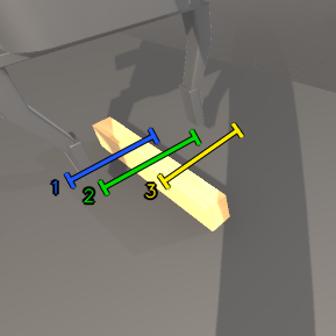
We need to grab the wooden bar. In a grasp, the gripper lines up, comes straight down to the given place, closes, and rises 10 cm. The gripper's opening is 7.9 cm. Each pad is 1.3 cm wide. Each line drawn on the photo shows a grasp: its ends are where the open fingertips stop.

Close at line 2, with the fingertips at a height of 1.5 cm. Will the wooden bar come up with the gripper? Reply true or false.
true
